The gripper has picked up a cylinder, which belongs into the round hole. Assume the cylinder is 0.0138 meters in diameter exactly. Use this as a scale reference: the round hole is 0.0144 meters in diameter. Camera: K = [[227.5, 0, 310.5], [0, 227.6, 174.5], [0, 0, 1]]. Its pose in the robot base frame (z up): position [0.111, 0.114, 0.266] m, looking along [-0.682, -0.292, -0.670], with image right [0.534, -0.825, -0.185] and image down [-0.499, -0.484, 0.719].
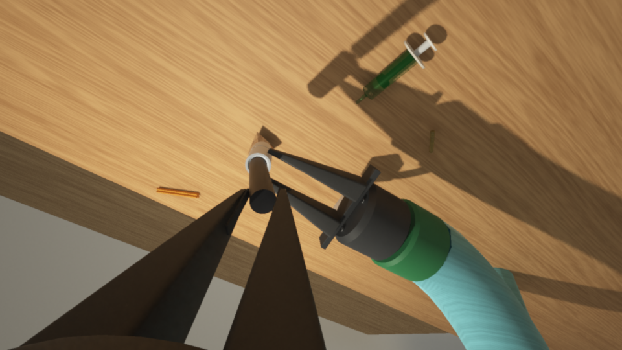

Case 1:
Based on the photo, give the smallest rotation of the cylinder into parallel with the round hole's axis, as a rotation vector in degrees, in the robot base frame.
[-4, -6, 3]
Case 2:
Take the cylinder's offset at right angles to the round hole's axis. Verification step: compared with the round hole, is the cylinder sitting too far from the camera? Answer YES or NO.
NO
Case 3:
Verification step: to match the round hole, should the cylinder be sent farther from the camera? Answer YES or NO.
YES
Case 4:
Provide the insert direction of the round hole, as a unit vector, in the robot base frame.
[-0.53, 0.00, -0.85]
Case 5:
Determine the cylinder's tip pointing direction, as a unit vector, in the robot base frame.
[-0.61, 0.09, -0.79]
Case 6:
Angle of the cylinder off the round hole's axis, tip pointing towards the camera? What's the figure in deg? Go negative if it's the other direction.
-4.8
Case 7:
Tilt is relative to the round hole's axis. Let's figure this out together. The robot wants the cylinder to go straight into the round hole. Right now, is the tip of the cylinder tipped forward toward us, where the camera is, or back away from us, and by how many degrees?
Back away from us, 4.8 degrees.
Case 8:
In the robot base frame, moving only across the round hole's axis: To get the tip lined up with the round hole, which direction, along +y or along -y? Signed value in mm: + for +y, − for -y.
-0.5
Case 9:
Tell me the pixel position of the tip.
(258, 165)
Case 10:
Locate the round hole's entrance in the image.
(258, 165)
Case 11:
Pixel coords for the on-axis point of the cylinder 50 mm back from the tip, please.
(261, 188)
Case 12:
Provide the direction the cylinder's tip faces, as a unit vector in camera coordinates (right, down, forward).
[-0.25, -0.30, 0.92]
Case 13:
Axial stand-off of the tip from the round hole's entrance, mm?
Can't tell exactly at this size: about 0 to 14 mm. A closer look would settle it.
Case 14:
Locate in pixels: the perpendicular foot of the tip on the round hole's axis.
(257, 168)
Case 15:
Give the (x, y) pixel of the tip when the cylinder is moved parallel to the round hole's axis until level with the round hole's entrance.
(258, 162)
